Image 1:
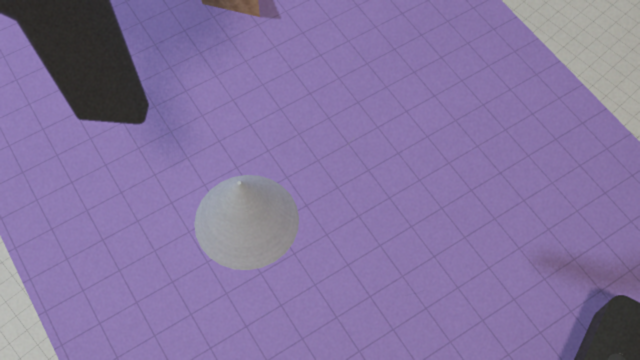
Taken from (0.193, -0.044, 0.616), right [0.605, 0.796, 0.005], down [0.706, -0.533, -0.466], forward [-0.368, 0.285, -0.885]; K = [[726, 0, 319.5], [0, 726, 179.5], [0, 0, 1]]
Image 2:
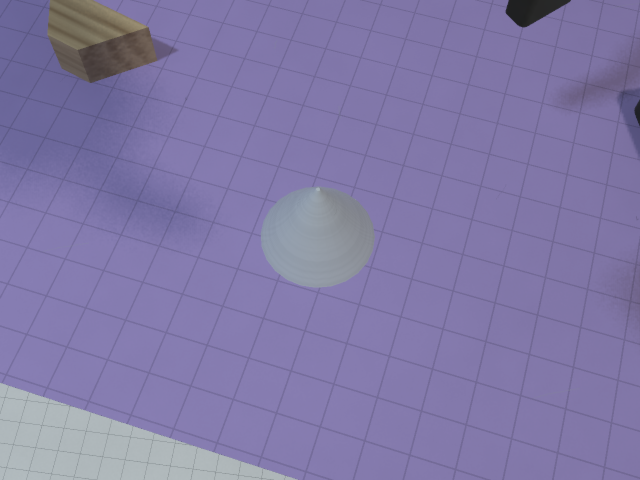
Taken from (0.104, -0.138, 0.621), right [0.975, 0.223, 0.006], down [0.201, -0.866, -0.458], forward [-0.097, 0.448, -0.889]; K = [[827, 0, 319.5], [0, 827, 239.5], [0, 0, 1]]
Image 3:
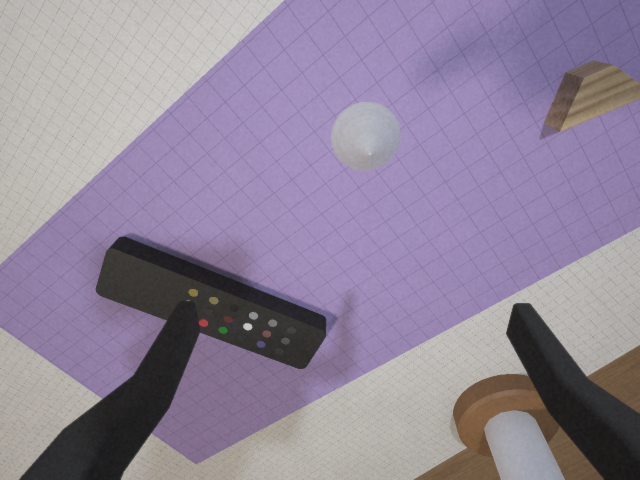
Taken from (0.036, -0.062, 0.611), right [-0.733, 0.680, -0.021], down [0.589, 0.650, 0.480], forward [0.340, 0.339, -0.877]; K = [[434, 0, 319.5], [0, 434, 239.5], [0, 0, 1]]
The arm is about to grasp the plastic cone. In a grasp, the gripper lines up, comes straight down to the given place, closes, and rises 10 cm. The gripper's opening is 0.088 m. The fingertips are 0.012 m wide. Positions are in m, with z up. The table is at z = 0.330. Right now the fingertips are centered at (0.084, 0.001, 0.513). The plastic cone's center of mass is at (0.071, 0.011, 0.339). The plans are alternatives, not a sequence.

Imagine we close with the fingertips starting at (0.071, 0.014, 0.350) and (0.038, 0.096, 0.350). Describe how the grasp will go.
A finger hits the plastic cone on the way in.

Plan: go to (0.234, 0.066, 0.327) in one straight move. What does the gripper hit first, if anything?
The remote

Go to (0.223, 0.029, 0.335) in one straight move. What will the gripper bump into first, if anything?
The remote
